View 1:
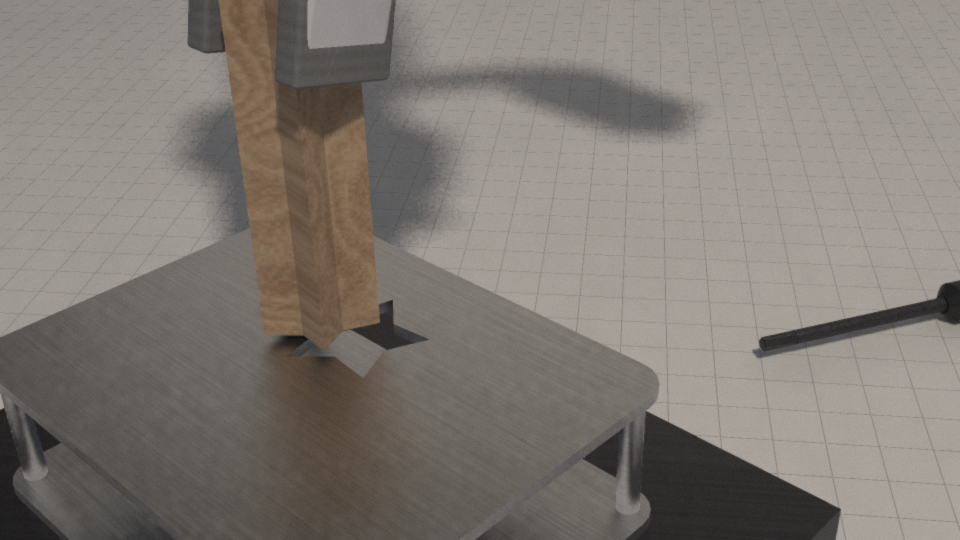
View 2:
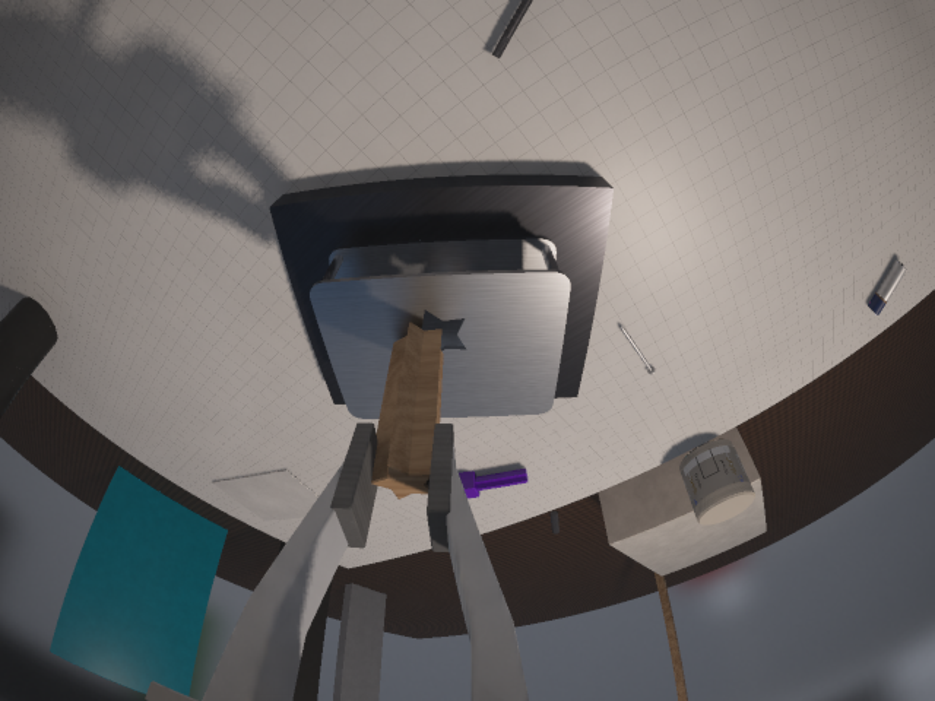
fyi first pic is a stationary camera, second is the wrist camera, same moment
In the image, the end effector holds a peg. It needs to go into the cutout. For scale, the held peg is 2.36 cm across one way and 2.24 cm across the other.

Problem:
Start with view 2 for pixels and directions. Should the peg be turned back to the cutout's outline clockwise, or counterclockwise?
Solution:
counterclockwise

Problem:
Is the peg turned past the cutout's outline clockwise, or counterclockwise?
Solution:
clockwise

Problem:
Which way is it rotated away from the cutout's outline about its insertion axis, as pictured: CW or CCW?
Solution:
CW

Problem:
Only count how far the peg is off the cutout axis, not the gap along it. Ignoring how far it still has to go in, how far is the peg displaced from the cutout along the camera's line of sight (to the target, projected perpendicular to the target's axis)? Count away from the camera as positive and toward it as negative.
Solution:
+3.6 mm

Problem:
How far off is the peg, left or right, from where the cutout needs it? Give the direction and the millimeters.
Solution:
7.7 mm left
